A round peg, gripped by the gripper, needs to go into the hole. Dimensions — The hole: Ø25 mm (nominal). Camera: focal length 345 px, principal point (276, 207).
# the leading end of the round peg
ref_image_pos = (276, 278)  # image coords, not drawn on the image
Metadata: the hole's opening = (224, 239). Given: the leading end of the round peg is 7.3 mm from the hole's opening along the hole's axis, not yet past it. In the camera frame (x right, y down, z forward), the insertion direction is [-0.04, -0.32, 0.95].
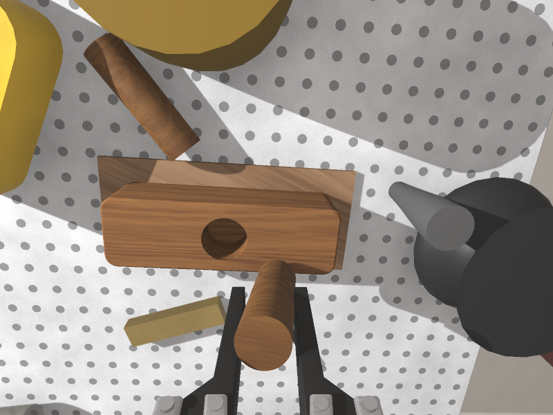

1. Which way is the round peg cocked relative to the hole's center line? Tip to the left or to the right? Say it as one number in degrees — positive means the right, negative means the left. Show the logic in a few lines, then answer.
Tip at (276, 278)
50 mm back along its center line: (267, 320)
If it were straight, that would be at (282, 341)
The difference has a component of 15.9 px to the left
At about 2.46 px/mm, that's 15.9 / 2.46 = 6.5 mm
Its rear end leans asin(6.5 / 50) = 7° that way, so its tip points to the right
Final answer: 7

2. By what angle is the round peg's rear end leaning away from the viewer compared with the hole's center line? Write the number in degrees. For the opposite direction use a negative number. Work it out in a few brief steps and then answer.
Tip at (276, 278)
50 mm back along its center line: (267, 320)
If it were straight, that would be at (282, 341)
The difference has a component of 18.0 px toward the viewer
At about 2.07 px/mm, that's 18.0 / 2.07 = 8.7 mm
Its rear end leans asin(8.7 / 50) = 10° that way, so its tip points away from the viewer
Final answer: -10

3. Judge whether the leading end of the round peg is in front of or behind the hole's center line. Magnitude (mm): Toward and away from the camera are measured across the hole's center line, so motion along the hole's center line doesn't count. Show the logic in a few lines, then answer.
Tip at (276, 278), hole at (224, 239)
Gap along the axis ≈ 7.3 mm
Pushed straight in, it lands at (276, 271)
Its miss has a component of 29.2 px away from the viewer
Scale that way ≈ 1.63 px/mm
Offset = 29.2 / 1.63 = 17.9 mm
Final answer: 17.9 mm behind
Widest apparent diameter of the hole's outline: 46 px
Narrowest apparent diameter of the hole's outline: 42 px
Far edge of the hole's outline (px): (223, 260)
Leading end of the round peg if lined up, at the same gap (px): (222, 245)
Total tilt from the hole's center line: 13 degrees
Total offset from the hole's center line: 34.7 mm
